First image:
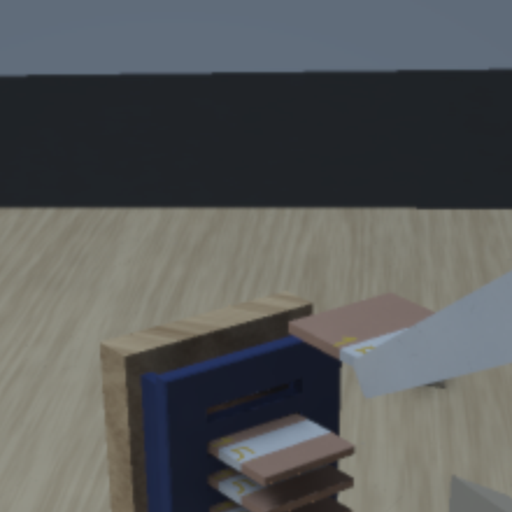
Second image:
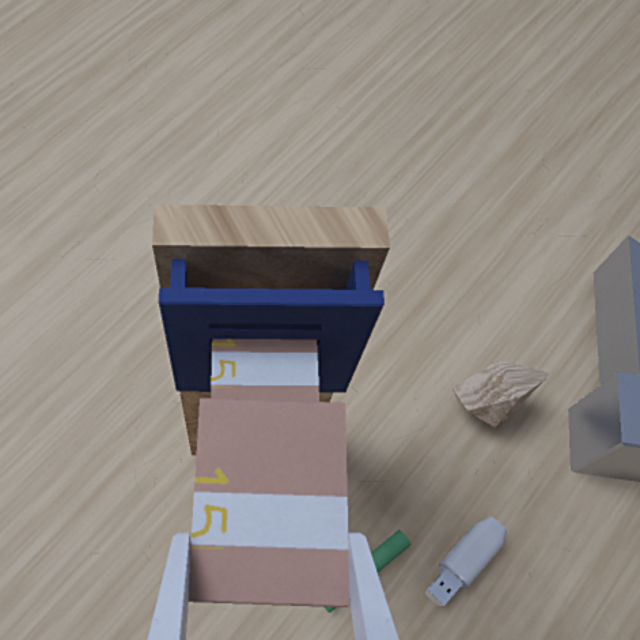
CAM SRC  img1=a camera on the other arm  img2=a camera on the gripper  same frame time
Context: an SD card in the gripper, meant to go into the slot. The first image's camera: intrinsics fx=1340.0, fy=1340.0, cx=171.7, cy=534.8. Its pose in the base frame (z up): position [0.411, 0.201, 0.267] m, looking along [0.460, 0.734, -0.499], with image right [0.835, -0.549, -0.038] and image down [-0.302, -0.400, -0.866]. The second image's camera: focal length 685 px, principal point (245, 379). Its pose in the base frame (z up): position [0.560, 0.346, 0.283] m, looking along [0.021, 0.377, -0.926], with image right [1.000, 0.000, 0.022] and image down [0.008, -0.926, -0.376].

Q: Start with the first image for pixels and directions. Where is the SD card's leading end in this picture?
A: (339, 311)
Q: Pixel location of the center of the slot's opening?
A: (255, 400)
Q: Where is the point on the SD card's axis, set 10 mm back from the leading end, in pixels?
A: (373, 328)
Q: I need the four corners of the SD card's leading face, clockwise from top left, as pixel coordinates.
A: (288, 321), (389, 291), (389, 302), (288, 332)
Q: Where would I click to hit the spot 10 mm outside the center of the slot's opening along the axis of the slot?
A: (283, 416)
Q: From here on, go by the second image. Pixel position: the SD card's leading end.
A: (272, 402)
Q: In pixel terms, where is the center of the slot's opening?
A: (266, 327)
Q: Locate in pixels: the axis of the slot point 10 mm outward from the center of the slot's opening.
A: (266, 369)
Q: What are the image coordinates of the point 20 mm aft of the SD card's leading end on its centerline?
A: (269, 523)
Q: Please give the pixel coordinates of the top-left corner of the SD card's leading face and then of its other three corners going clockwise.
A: (199, 397), (345, 402), (343, 406), (200, 401)
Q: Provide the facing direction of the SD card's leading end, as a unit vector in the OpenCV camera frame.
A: [0.03, -0.93, 0.36]
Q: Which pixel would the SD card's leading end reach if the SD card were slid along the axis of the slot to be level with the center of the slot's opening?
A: (270, 257)
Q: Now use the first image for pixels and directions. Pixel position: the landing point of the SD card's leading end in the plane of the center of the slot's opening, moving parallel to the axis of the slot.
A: (251, 273)
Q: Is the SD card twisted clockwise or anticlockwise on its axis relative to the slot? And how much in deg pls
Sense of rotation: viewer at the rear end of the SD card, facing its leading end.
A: 1 degree anticlockwise
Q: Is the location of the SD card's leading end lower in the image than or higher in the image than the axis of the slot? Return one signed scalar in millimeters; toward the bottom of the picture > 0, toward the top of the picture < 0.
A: -23
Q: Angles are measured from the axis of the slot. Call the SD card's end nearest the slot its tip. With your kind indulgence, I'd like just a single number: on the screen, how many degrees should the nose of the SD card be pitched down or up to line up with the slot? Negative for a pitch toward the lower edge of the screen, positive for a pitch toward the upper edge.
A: -2°
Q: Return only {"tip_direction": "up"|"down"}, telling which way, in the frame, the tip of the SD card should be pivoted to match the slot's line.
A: {"tip_direction": "down"}
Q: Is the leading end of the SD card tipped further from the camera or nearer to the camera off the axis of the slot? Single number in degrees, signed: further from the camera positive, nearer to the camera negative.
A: 1
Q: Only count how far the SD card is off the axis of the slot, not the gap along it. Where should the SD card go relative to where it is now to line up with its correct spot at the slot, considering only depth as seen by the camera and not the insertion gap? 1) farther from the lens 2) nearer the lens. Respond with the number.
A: 1
